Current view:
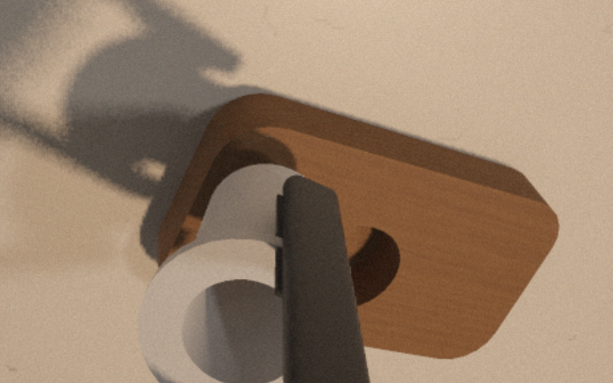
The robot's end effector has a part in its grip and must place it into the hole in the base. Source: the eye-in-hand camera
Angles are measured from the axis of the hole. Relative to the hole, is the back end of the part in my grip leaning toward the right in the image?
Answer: No
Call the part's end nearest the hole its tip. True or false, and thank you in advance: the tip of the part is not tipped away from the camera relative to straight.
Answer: False
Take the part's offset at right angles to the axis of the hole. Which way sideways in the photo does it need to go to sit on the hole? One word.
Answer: right
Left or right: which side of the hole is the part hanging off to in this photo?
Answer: left
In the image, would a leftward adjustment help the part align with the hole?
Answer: No
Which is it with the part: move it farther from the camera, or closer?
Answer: Move it farther from the camera, 27.5 mm.
